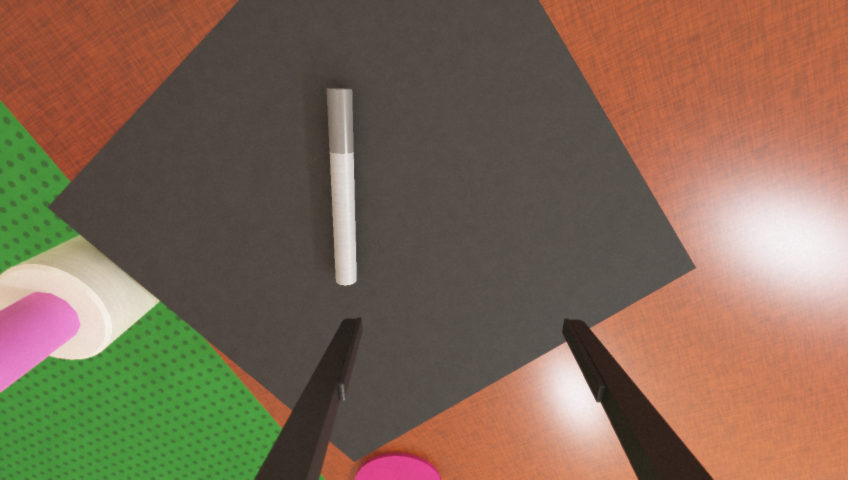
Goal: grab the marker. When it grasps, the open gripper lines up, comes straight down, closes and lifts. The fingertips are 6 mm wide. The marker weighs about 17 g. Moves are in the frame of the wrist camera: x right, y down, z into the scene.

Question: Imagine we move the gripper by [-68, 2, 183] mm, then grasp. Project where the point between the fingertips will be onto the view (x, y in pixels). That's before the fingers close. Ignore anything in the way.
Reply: [352, 277]

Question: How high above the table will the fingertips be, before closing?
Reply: 8 mm

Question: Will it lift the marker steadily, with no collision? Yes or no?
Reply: Yes
